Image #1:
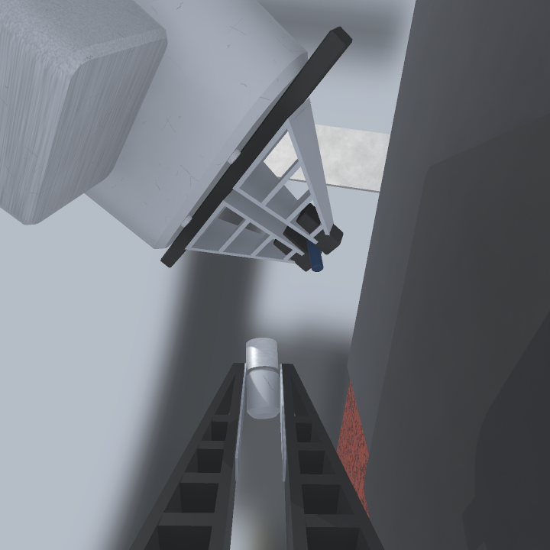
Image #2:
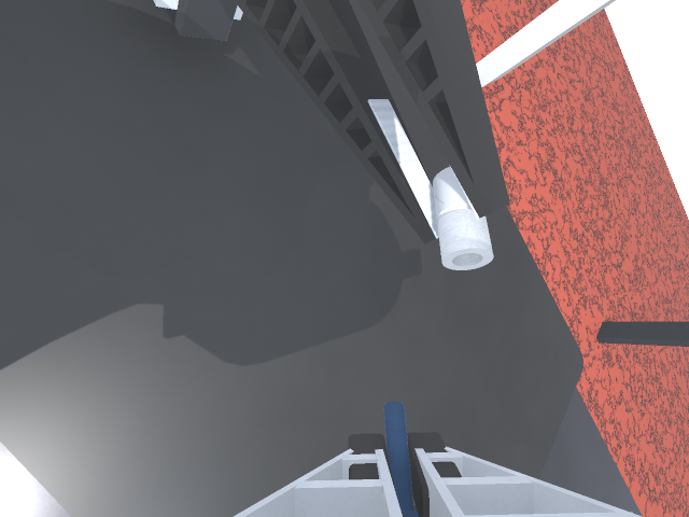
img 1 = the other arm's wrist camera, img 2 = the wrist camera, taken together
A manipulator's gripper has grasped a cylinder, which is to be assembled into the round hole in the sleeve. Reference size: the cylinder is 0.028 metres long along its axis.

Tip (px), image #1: [317, 269]
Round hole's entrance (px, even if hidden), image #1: [261, 343]
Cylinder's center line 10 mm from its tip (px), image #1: [314, 249]
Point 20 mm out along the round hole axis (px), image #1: [259, 293]
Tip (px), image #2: [393, 402]
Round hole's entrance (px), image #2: [467, 259]
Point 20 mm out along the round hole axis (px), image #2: [482, 352]
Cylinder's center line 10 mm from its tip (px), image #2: [397, 453]
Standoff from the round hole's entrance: 28 mm
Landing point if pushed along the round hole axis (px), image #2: [389, 287]
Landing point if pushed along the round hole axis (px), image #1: [327, 337]
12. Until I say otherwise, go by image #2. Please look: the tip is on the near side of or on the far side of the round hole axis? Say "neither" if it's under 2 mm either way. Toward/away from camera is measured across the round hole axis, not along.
Far side
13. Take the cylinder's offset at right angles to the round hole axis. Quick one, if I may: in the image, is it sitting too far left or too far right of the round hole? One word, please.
left
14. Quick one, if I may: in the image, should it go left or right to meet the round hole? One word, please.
right
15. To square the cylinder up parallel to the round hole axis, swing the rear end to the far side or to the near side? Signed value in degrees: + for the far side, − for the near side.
-1.1
